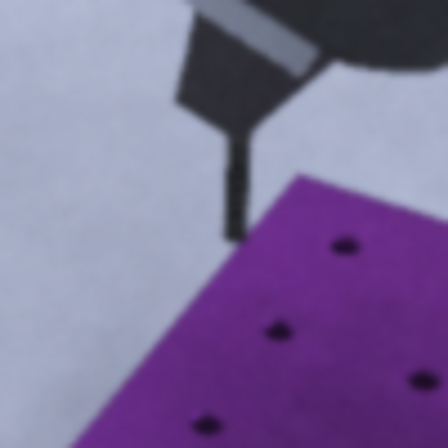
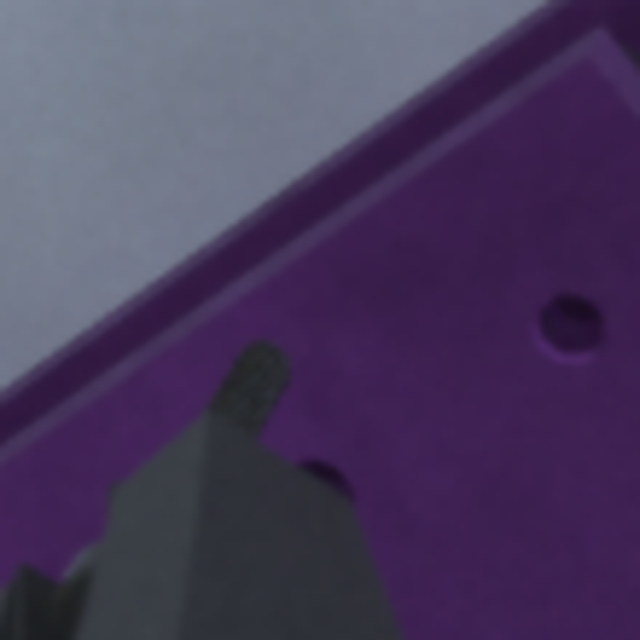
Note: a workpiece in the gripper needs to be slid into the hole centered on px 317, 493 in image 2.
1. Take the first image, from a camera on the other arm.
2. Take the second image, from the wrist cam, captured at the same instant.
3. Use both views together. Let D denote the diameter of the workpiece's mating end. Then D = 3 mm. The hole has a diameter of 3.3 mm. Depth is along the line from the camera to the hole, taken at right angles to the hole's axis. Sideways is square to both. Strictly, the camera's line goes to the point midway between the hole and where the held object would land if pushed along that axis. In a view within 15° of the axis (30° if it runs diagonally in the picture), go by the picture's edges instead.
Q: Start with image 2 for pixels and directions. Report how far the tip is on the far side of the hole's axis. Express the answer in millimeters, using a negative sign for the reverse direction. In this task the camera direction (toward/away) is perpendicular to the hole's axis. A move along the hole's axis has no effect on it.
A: -9

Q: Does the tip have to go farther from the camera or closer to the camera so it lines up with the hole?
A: farther
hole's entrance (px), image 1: (279, 330)
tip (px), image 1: (235, 237)
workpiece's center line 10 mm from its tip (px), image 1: (238, 166)
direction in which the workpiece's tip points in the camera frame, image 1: [-0.03, 0.77, 0.63]
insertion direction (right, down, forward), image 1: [-0.03, 0.77, 0.63]
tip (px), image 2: (265, 365)
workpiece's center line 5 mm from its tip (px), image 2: (239, 409)
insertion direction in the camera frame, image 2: [0.31, -0.21, 0.93]
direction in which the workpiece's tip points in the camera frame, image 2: [0.31, -0.21, 0.93]
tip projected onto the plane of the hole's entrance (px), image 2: (294, 315)
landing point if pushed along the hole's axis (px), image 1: (233, 278)

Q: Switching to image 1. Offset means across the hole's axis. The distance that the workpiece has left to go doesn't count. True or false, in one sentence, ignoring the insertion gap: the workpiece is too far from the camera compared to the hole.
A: True, it is too far from the camera.

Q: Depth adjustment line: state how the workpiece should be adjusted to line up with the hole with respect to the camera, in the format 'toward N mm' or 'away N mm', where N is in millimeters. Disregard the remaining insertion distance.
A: toward 9 mm
